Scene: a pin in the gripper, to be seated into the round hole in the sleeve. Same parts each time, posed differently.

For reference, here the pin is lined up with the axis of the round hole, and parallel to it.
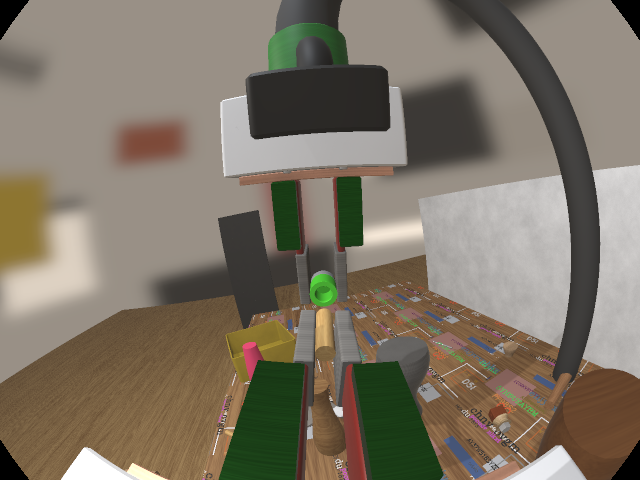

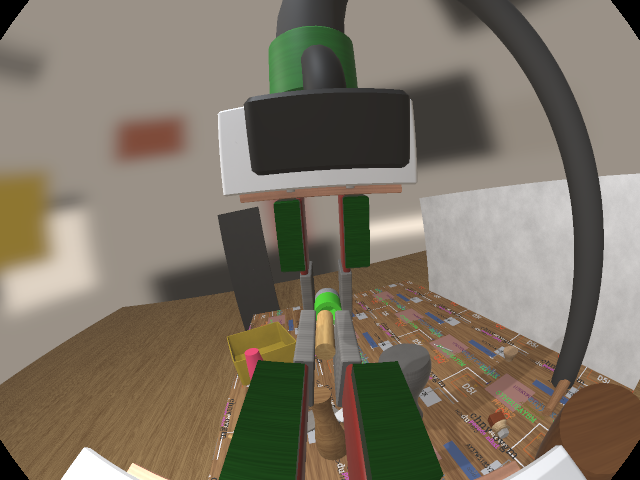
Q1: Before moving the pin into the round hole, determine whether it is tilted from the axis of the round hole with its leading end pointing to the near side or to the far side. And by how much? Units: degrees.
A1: far side, 5 degrees
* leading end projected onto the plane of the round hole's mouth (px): (324, 300)
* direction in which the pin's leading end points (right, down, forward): [0.02, -0.14, 0.99]

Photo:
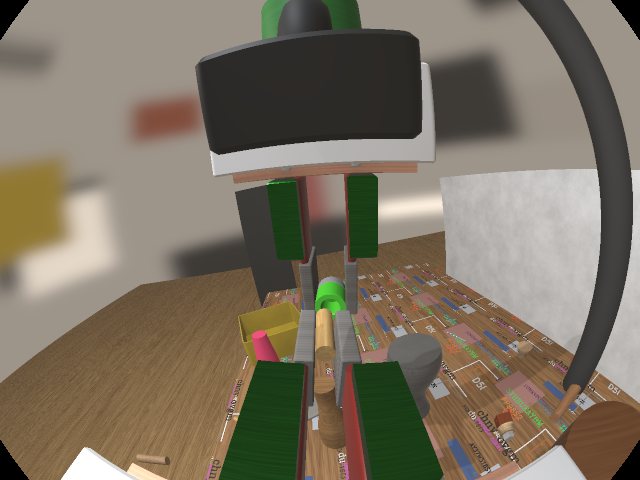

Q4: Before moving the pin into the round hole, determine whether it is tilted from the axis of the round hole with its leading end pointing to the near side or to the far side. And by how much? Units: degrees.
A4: far side, 7 degrees
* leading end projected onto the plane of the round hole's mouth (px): (325, 305)
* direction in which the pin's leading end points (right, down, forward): [0.00, -0.20, 0.98]

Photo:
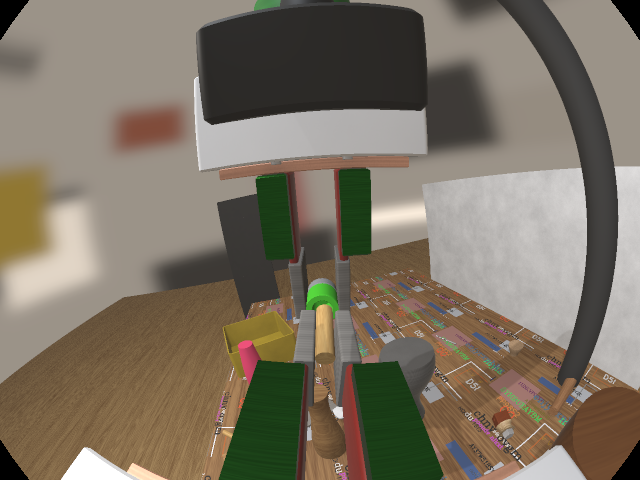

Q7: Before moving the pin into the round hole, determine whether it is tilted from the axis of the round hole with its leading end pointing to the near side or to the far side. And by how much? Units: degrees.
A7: near side, 6 degrees
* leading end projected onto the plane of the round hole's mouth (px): (324, 307)
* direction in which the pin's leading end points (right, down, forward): [0.01, -0.38, 0.92]

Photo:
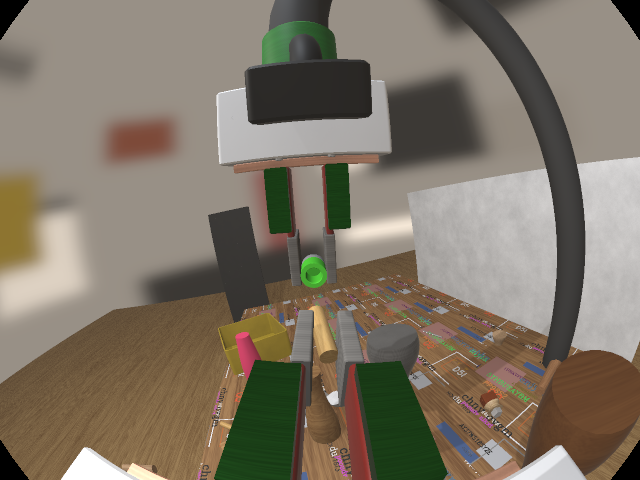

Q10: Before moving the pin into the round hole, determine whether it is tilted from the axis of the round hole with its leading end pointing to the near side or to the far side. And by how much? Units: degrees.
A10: near side, 7 degrees
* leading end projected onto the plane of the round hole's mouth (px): (314, 284)
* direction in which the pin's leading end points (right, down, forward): [-0.19, -0.33, 0.92]

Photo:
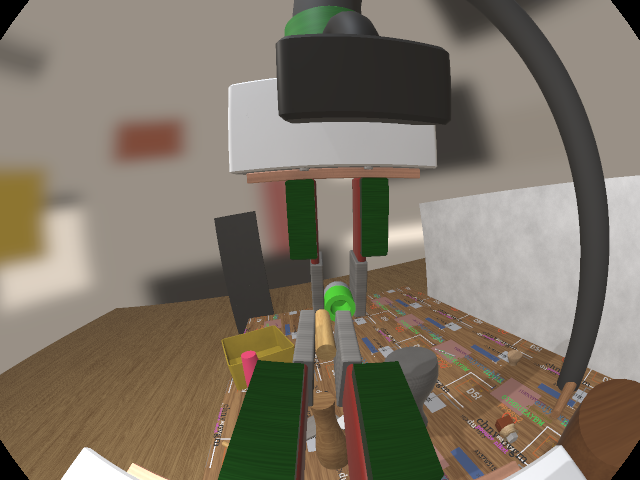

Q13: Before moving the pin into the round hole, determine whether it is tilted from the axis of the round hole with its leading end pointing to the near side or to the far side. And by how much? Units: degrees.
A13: far side, 1 degree
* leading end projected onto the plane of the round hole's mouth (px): (321, 308)
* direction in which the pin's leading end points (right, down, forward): [-0.05, -0.17, 0.98]

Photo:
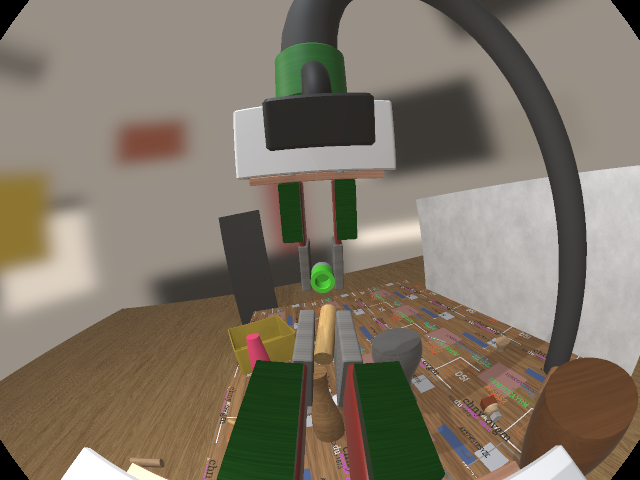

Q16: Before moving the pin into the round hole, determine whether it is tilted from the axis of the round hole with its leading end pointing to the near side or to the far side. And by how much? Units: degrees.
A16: near side, 11 degrees
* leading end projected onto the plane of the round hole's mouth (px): (326, 277)
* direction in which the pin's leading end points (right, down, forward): [0.10, -0.39, 0.92]

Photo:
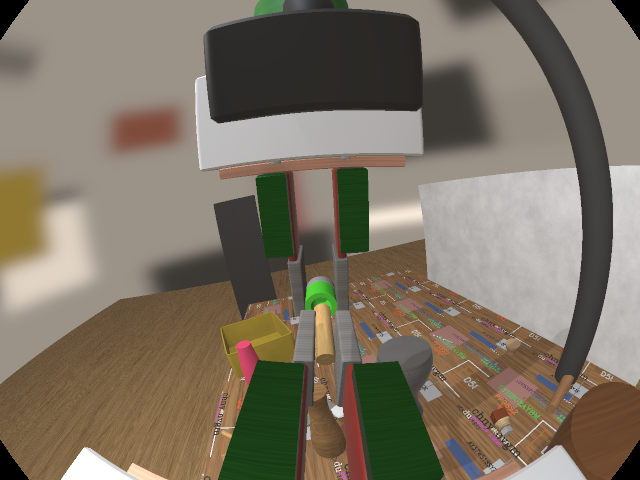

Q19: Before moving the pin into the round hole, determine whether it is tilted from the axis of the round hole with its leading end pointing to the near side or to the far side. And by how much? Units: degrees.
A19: near side, 10 degrees
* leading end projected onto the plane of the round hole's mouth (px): (321, 304)
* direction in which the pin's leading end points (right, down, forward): [-0.04, -0.42, 0.90]
